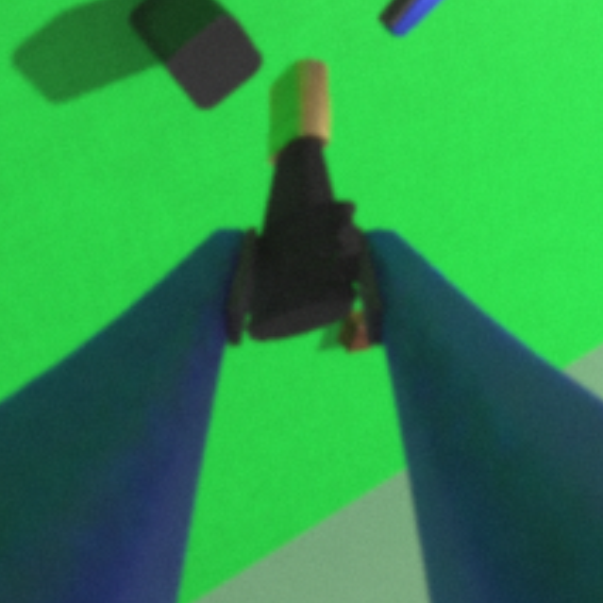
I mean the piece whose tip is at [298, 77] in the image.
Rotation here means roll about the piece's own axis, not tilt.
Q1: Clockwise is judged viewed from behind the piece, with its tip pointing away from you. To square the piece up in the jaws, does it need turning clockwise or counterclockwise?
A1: counterclockwise
